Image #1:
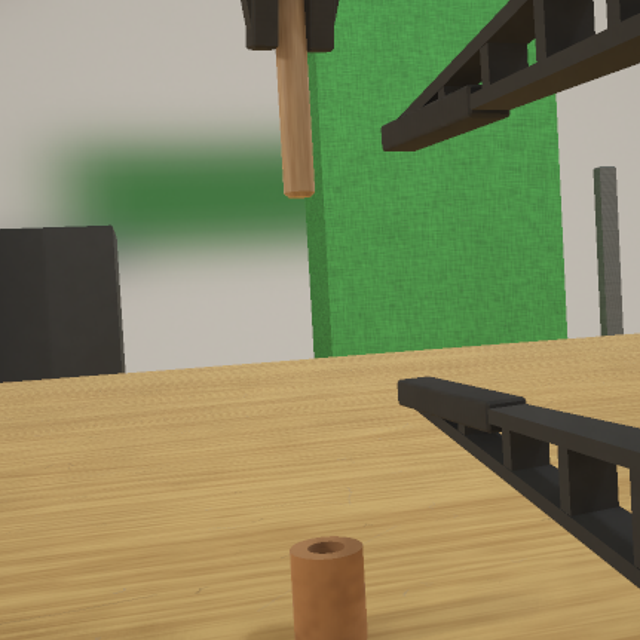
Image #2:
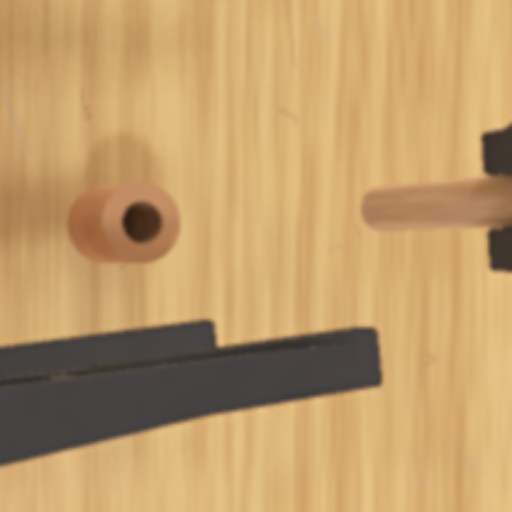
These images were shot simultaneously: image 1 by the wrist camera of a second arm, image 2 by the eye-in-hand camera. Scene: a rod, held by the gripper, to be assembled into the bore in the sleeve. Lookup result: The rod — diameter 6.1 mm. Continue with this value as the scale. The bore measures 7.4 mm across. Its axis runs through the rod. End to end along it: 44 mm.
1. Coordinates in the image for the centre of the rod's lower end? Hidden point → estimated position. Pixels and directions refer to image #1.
(299, 197)
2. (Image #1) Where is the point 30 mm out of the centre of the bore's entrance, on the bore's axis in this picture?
(317, 393)
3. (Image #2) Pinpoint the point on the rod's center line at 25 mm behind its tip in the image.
(485, 202)
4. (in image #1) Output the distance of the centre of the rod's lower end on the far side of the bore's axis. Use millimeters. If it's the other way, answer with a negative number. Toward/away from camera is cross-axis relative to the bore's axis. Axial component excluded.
5.8
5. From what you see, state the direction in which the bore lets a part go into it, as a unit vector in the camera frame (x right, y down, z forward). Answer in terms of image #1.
[0.06, 1.00, 0.03]
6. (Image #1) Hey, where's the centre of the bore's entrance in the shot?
(326, 547)
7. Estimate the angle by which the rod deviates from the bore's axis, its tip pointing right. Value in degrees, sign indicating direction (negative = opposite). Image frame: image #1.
0
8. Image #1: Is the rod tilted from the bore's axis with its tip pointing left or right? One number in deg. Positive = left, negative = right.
0
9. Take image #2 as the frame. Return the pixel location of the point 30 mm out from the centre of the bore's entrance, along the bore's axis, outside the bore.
(216, 217)
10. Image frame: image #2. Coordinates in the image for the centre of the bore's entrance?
(142, 222)
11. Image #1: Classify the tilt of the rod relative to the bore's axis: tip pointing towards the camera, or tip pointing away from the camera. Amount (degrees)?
0 degrees
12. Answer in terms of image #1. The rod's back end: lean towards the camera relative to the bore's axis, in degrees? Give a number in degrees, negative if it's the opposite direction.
0
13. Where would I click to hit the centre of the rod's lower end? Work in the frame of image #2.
(377, 209)
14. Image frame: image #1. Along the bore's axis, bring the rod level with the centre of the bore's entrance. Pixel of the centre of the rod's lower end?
(319, 539)
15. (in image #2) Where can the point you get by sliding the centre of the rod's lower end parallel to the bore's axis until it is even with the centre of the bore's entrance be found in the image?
(174, 222)
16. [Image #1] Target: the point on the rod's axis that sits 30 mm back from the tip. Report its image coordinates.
(290, 43)
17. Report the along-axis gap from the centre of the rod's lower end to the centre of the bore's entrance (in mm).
68.2 mm
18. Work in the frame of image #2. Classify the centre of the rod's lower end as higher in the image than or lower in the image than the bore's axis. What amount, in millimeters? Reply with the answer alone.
lower, 0.4 mm
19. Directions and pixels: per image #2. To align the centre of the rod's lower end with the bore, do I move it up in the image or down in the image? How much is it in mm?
up, 0.4 mm
